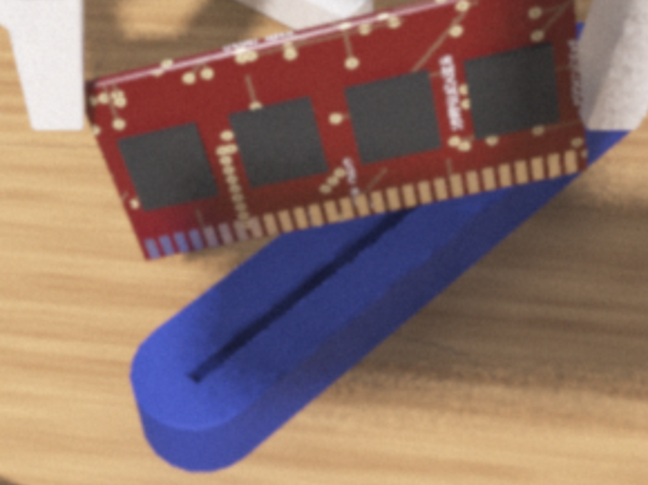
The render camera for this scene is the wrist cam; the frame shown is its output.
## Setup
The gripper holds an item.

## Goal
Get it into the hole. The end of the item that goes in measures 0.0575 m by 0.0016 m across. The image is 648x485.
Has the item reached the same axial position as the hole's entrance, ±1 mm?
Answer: no
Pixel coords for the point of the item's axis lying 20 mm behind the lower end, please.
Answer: [330, 98]
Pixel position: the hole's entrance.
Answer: [347, 253]
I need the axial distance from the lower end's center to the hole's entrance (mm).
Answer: 13.9
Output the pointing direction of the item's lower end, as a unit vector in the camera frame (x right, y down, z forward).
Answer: [0.29, 0.76, 0.58]
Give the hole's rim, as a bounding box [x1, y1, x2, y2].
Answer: [190, 144, 485, 378]
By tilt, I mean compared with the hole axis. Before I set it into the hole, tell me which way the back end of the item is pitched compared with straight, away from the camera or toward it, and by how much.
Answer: Away from the camera by 4°
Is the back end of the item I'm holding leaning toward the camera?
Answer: No.
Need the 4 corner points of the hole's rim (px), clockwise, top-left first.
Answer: [190, 369], [475, 144], [485, 151], [200, 378]
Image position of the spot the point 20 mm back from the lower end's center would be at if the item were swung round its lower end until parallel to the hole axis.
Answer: [356, 104]
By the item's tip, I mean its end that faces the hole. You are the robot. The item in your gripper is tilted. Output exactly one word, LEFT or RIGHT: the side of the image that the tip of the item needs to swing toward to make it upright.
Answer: LEFT
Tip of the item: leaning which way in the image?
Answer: Right
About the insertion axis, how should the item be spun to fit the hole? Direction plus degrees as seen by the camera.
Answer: CCW 37°
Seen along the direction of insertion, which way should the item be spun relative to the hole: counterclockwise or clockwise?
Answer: It should be spun counterclockwise.
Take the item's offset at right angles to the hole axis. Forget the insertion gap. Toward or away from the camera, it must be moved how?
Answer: Away from the camera
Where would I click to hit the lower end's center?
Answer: [358, 214]
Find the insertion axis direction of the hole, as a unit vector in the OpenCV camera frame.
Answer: [0.15, 0.72, 0.67]
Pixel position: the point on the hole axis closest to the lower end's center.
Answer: [345, 188]
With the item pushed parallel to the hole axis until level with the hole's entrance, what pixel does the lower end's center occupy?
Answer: [359, 279]
